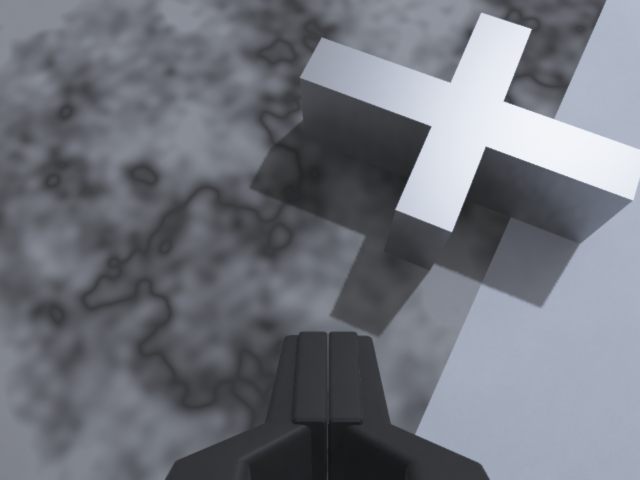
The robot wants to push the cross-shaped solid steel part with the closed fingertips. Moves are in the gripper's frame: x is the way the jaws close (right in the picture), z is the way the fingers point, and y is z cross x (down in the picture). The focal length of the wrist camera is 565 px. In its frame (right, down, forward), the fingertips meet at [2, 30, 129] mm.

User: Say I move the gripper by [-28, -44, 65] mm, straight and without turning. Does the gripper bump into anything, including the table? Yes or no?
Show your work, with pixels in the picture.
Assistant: Path of the gripper's tip: [327, 370] to [233, 96]
Height above the table: 24 mm to 17 mm
Nothing is in the way.
Answer: No

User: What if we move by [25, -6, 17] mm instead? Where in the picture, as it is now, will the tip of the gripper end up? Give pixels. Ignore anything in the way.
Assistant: [427, 305]

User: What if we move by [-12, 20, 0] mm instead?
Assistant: [280, 428]

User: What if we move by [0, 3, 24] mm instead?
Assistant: [326, 315]

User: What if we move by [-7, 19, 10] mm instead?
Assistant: [301, 395]
